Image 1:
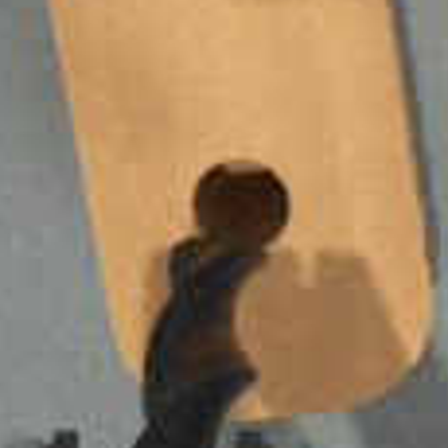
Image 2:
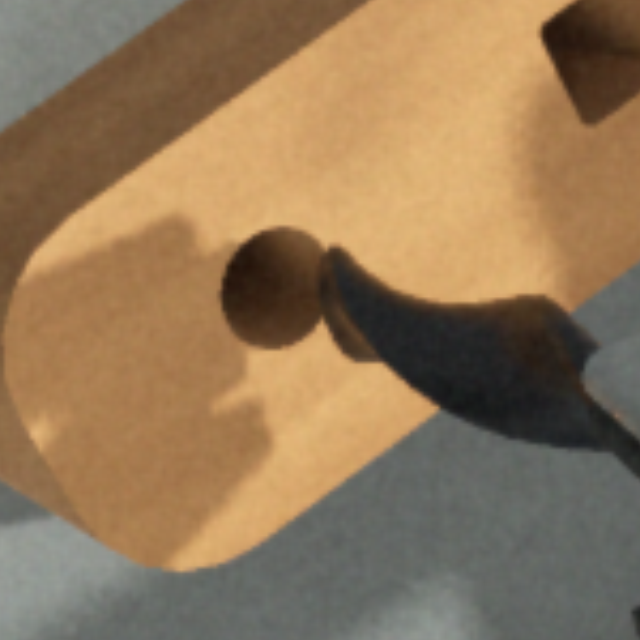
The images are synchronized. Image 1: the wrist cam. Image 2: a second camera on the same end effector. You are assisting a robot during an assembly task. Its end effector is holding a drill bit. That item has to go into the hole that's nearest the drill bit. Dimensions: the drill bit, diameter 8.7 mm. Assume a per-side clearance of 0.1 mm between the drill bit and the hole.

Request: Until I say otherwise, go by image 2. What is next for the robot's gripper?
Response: Move the drill bit 1.4 mm away from the camera. Then push it straight in.
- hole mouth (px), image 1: (240, 205)
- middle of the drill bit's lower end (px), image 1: (219, 256)
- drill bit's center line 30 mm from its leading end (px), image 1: (191, 425)
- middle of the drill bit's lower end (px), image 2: (347, 304)
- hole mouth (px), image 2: (277, 288)
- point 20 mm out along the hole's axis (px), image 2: (458, 348)
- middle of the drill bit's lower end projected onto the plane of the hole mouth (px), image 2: (263, 277)
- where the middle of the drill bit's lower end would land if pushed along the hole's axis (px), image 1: (227, 212)

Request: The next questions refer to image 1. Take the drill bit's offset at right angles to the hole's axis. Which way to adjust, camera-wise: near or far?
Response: Near.

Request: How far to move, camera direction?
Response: 0.9 mm toward the camera.
